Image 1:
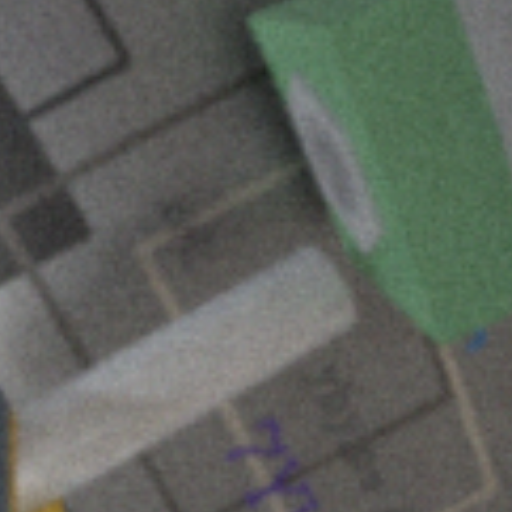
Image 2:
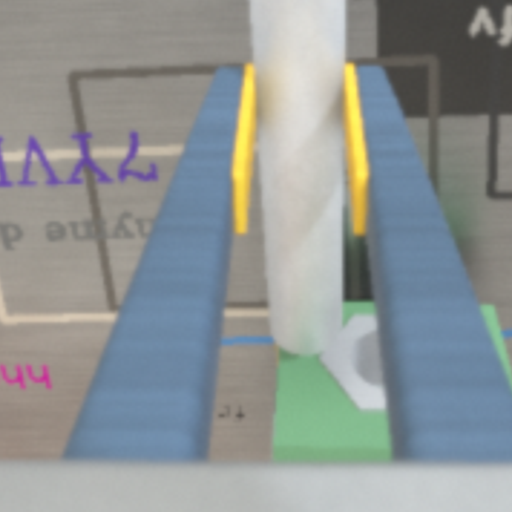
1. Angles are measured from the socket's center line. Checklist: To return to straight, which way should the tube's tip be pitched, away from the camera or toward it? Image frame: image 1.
The tip should be pitched 10.3° toward the camera.
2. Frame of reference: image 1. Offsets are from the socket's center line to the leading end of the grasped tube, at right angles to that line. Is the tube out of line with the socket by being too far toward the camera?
No
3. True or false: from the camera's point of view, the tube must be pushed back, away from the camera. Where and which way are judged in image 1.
False
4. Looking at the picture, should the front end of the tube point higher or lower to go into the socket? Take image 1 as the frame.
lower
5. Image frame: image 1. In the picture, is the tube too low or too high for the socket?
It's too low in the picture.
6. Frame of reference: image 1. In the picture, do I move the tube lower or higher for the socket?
Move it higher in the picture.
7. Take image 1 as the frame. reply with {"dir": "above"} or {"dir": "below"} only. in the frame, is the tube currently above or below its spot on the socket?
{"dir": "below"}
